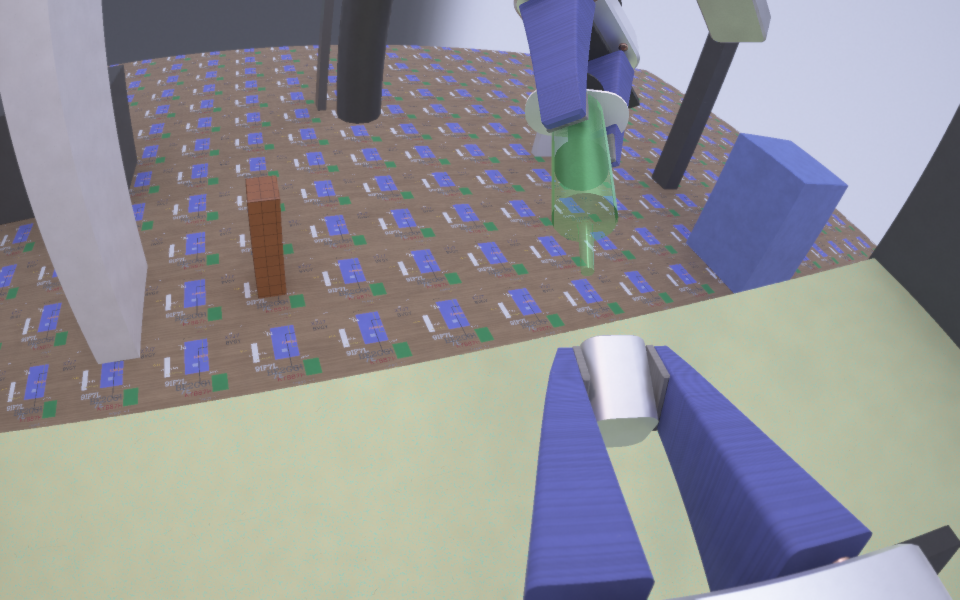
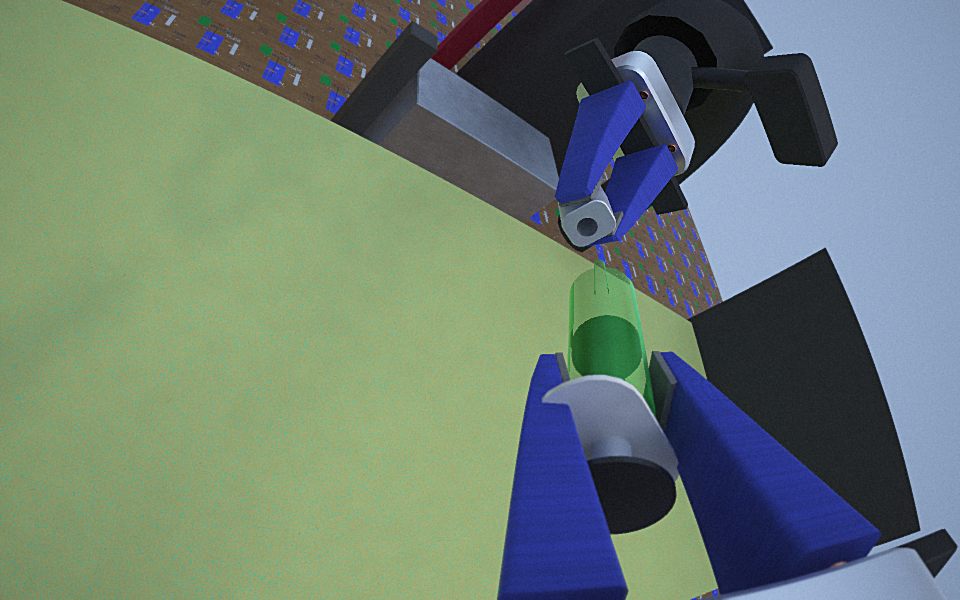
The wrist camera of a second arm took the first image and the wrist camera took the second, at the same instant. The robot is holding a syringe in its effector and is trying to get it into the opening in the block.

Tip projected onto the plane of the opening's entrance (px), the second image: [590, 228]
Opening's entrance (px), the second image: [587, 227]
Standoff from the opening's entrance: 29 mm
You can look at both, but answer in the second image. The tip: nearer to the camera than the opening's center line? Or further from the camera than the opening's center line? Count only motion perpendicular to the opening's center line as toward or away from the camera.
Further
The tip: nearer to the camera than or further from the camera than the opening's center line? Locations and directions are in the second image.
Further
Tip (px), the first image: [587, 271]
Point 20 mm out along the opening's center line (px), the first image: [594, 297]
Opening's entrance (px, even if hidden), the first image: [603, 357]
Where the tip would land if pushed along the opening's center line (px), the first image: [600, 355]
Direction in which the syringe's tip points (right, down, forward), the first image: [-0.10, 0.79, -0.60]
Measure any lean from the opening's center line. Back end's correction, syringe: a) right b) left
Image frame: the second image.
a
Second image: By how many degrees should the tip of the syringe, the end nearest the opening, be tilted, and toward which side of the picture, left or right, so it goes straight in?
3.9° to the left
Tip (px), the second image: [599, 264]
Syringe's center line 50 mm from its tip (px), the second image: [606, 343]
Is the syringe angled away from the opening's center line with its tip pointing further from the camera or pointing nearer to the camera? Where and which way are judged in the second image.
Further
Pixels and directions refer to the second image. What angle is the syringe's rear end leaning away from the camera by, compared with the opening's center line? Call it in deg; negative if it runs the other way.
-5.0
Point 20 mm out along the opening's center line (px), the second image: [593, 250]
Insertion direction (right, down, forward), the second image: [0.07, -0.58, 0.81]
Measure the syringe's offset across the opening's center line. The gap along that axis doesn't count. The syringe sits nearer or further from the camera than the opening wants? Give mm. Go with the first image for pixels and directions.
Nearer, 1 mm.
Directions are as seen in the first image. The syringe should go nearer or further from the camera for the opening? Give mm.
Further, 1 mm.
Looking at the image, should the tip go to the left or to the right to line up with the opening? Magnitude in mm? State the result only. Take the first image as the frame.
Right, 1 mm
